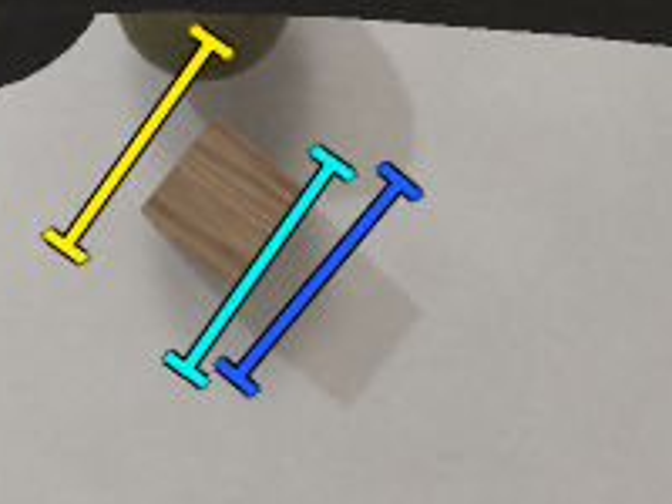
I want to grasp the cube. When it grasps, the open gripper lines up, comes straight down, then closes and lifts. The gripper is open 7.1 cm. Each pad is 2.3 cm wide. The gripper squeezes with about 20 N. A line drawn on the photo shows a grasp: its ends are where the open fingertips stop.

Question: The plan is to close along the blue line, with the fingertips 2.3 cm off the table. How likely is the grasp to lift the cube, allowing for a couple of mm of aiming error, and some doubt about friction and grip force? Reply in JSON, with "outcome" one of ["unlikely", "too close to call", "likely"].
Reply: {"outcome": "unlikely"}
